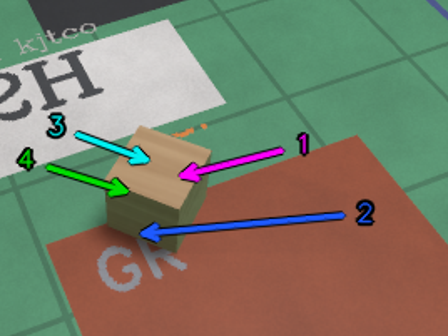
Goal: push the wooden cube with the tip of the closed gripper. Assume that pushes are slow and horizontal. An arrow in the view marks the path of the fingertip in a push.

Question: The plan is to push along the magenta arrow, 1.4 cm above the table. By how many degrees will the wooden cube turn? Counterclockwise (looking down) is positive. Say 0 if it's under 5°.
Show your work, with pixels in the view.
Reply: The push goes from [281, 150] to [182, 175].
In the view, it goes mostly left.
The center of mass is at [157, 189]. Projected to the push's height, it's at [158, 183].
The push's line passes through the center of mass.
Pushing left, through the center of mass, slides it with almost no turn.
Answer: 0
